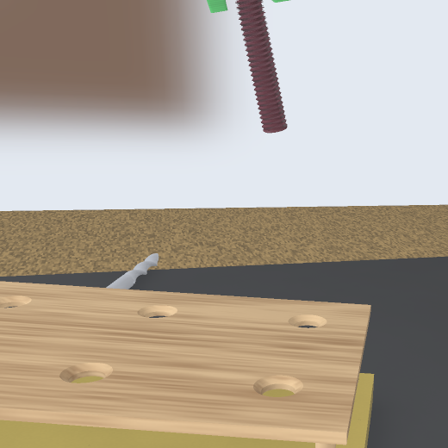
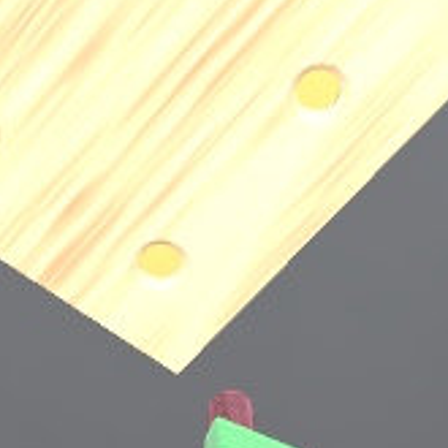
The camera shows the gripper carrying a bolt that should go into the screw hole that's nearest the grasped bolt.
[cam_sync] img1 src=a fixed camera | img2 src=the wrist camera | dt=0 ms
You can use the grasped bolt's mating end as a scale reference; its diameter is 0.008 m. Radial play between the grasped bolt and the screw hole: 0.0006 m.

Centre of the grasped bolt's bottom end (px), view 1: [275, 129]
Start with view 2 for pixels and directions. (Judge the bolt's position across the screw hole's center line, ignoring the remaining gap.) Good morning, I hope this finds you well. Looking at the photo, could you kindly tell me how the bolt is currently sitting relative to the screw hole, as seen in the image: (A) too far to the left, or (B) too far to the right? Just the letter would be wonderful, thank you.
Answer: B
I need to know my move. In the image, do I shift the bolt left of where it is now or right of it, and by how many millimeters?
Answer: Left of it, 11 mm
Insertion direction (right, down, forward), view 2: [-0.08, -0.54, 0.84]
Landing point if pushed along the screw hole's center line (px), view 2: [210, 241]
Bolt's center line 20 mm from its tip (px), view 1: [261, 60]
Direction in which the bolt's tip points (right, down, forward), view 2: [-0.01, -0.30, 0.95]
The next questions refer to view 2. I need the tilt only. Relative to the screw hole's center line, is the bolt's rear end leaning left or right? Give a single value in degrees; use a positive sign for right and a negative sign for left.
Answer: -3
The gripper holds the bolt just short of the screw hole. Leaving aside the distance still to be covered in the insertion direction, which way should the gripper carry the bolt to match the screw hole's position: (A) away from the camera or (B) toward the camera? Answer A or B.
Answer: A
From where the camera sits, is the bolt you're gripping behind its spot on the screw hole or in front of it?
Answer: In front
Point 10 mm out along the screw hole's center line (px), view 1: [307, 292]
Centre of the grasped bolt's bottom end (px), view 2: [230, 410]
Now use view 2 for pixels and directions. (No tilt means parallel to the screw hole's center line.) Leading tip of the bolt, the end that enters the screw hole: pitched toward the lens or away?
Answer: Away
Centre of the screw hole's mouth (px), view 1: [307, 321]
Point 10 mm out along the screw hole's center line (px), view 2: [161, 289]
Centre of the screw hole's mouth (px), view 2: [160, 265]
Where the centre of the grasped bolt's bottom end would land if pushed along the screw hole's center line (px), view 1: [276, 314]
